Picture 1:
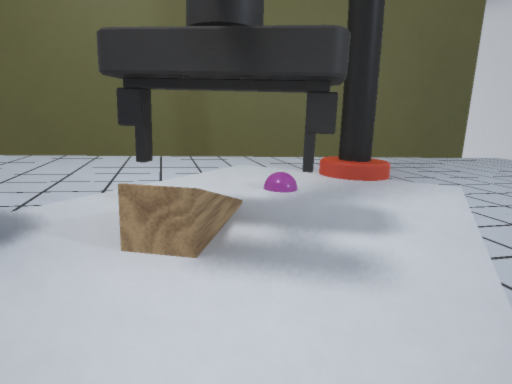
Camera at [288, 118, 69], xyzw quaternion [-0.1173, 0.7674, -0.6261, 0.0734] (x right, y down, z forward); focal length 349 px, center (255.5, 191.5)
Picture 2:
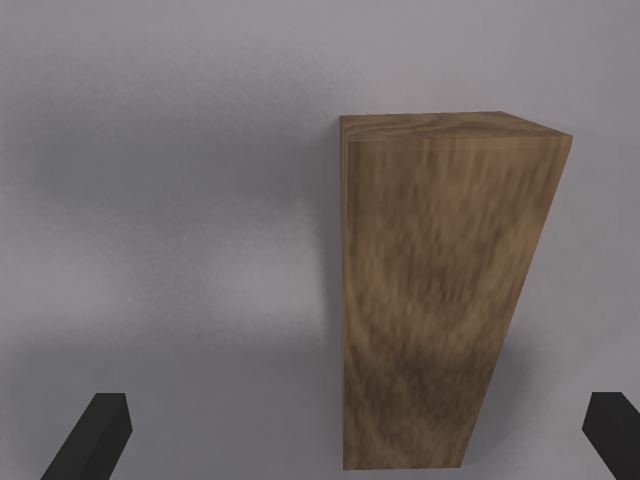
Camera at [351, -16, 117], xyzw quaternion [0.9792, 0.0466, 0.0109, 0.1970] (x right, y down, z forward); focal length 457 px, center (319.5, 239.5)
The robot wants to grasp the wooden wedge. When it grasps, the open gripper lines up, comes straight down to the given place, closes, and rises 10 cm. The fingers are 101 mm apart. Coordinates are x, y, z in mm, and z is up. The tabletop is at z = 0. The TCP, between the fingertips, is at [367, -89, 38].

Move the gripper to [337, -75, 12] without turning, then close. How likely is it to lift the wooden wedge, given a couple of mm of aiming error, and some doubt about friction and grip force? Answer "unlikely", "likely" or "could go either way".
unlikely

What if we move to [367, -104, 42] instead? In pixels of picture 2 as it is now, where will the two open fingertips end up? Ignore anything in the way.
[127, 474] and [573, 473]

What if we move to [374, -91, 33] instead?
[169, 403] and [600, 402]
